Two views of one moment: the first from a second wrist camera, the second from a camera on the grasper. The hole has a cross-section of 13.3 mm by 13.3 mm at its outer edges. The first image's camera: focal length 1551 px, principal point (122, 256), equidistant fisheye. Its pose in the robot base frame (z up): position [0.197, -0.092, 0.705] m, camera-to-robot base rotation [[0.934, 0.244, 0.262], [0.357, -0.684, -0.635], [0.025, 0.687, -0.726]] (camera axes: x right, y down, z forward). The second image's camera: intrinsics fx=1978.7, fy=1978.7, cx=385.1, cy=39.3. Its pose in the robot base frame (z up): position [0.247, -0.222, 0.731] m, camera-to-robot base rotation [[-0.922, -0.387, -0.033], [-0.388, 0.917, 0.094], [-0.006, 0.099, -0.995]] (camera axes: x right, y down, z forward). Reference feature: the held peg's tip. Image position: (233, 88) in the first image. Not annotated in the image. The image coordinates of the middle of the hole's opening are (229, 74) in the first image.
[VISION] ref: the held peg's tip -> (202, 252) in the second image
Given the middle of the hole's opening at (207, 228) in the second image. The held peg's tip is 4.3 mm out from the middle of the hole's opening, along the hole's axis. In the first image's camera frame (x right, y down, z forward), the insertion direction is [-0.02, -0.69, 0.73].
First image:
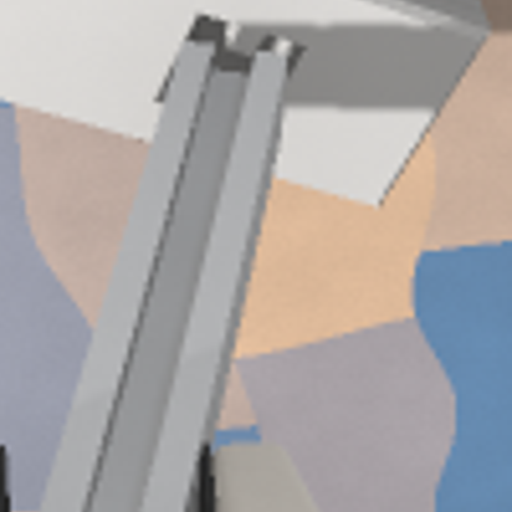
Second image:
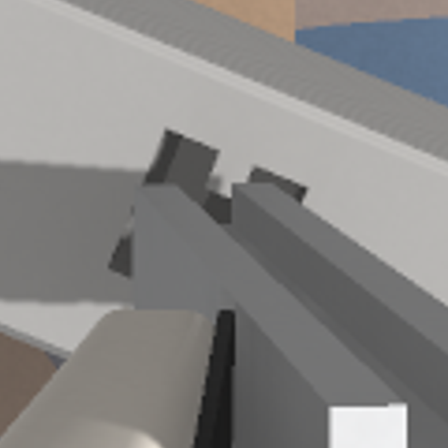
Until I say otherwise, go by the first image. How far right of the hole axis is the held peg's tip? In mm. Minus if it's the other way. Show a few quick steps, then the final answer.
Leading end at (233, 88), hole at (229, 74)
Gap along the axis ≈ 4.3 mm
Pushed straight in, it lands at (230, 65)
Its miss has a component of 1.7 px right
Scale that way ≈ 8.74 px/mm
Offset = 1.7 / 8.74 = 0.2 mm
So: 0.2
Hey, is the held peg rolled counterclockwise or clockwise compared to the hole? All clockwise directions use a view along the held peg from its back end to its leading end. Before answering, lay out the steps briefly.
Across its leading end, its midline runs from (181, 81) to (284, 95)
Matched to the hole, that would run from (185, 67) to (280, 109)
So it's rolled about 21° counterclockwise
So: Counterclockwise
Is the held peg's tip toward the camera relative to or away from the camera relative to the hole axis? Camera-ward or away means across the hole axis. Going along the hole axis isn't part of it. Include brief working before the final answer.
The first image: leading end at (233, 88), hole at (229, 74)
The second image: leading end at (202, 252), hole at (207, 228)
Let g be the gap along the axis, d the offset away from the first image's camera, and s the offset to the right in the first image
s ≈ 0.2 mm
In the first image it looks 1.6 mm out along the axis: 0.6 g + 0.8 d = 1.6
In the second image it looks 2.0 mm out along the axis: 0.21 g - 0.82 d + 0.53 s = 2.0
Solving: g = 4.3 mm, d = -1.2 mm
So: Toward
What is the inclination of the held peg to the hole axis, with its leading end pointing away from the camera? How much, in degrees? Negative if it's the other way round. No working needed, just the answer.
-1
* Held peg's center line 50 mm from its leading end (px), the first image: (141, 440)
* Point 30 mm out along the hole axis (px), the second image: (167, 310)
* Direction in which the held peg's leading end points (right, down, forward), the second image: [-0.23, -0.05, 0.97]
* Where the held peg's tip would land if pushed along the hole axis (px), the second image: (207, 242)
